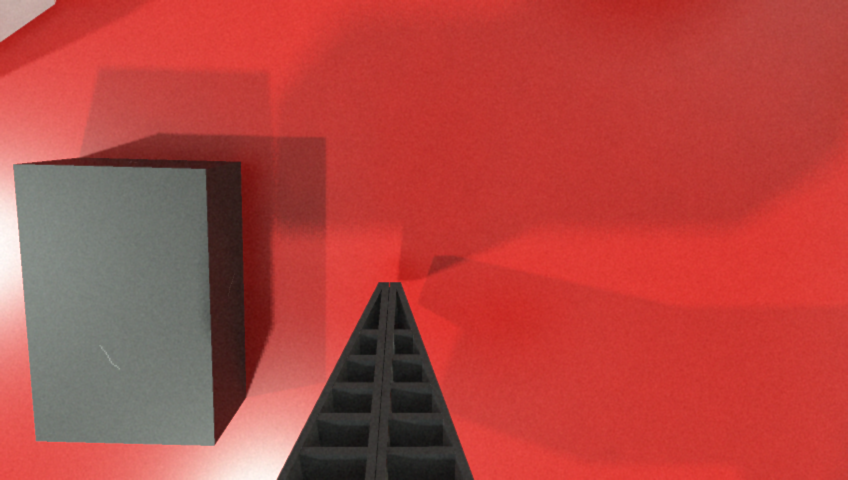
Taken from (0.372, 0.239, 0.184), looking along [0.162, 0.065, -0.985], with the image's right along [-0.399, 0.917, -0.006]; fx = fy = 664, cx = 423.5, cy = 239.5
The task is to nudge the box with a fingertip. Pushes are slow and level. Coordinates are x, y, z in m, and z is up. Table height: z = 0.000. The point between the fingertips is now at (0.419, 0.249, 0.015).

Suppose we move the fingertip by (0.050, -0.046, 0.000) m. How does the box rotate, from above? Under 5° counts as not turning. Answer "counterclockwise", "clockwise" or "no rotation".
clockwise
